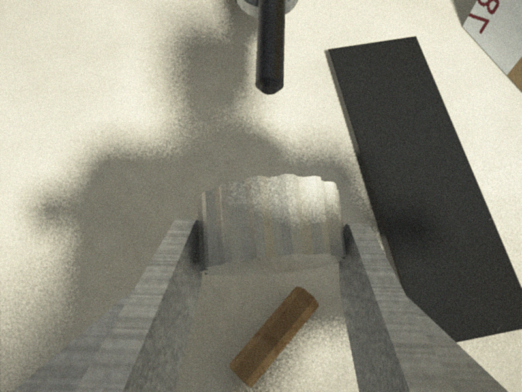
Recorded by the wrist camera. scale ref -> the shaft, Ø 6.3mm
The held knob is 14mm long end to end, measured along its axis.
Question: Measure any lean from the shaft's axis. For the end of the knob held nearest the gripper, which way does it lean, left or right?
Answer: right
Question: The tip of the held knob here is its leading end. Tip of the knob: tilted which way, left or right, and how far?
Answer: 7° to the left
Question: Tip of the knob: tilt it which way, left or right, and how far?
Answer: 7° to the right
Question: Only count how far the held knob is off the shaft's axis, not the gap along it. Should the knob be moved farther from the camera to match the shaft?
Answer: No
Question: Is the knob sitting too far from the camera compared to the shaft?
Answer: Yes
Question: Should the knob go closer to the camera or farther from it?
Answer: Closer
